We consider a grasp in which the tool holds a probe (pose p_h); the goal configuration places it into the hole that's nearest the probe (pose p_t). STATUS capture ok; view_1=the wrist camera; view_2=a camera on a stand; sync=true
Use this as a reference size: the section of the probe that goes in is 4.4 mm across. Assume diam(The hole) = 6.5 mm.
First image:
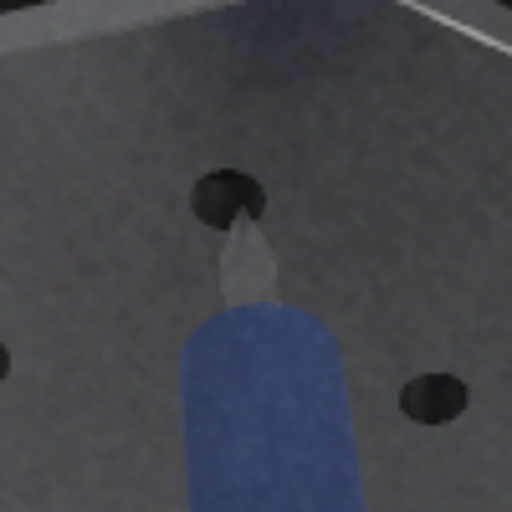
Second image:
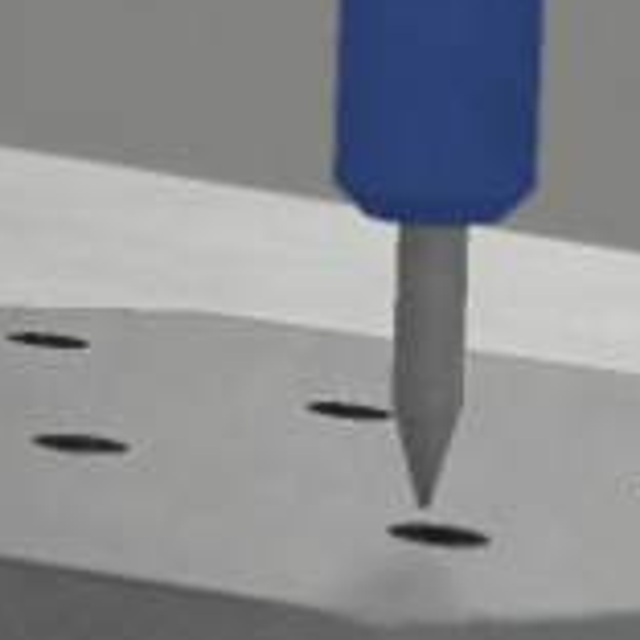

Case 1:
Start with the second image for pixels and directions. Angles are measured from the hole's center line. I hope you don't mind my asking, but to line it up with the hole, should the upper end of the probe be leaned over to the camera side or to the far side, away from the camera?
Far side
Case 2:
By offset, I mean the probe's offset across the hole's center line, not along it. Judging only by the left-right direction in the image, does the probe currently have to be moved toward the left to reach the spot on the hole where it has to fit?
No
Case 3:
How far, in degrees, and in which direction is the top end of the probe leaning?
4° to the left
